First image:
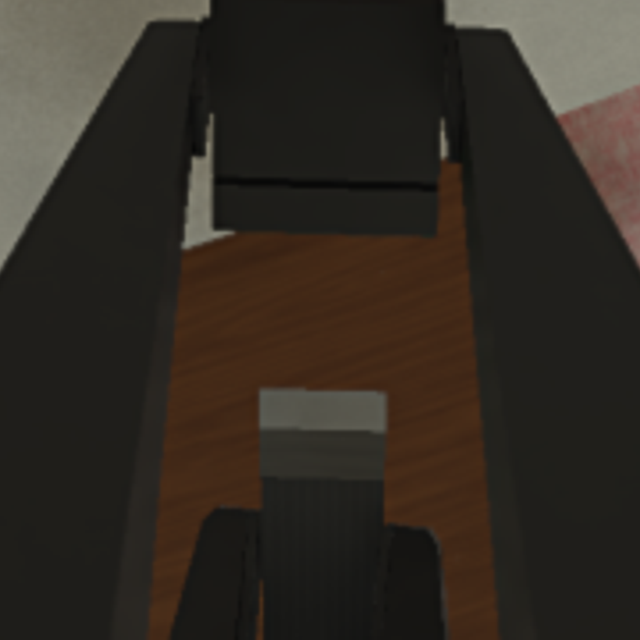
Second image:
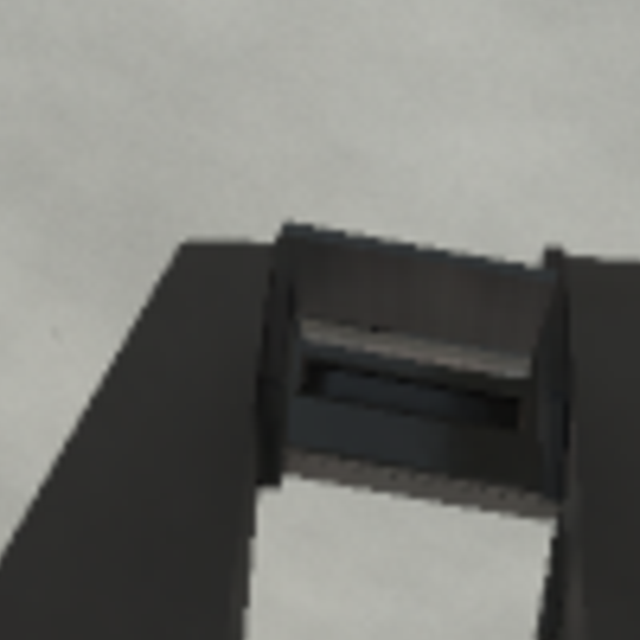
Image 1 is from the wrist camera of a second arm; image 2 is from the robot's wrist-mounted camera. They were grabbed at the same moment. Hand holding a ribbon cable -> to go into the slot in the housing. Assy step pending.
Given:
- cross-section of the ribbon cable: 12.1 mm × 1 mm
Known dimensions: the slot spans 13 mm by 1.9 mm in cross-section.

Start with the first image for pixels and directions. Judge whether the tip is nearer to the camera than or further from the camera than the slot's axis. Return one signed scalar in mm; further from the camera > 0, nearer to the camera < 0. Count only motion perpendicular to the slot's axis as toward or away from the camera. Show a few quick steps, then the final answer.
Tip at (322,393), slot at (325,212)
Gap along the axis ≈ 20.5 mm
Pushed straight in, it lands at (324,210)
Its miss has a component of 2.3 px further from the camera
Scale that way ≈ 5.38 px/mm
Offset = 2.3 / 5.38 = 0.4 mm
Answer: 0.4
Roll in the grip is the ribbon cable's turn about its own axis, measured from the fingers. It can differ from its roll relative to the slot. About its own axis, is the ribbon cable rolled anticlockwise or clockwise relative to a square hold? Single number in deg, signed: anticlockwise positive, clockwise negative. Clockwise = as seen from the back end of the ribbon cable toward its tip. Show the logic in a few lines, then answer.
Across its tip, its midline runs from (259,391) to (386,395)
Square in the fingers, that would run from (260,386) to (385,399)
So it's rolled about 8° clockwise
Answer: -8
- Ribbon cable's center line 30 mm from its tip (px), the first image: (322,626)
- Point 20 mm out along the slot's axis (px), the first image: (323,391)
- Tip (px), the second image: (416,350)
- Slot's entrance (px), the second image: (412,394)
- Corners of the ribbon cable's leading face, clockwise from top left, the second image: (306,321), (528,361), (525,379), (303,339)
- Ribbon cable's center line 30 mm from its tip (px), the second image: (418,279)
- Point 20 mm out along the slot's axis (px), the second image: (413,359)
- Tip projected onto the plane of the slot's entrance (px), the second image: (414,387)
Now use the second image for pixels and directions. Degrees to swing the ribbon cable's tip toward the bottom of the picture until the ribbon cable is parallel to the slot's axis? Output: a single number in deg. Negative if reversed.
0
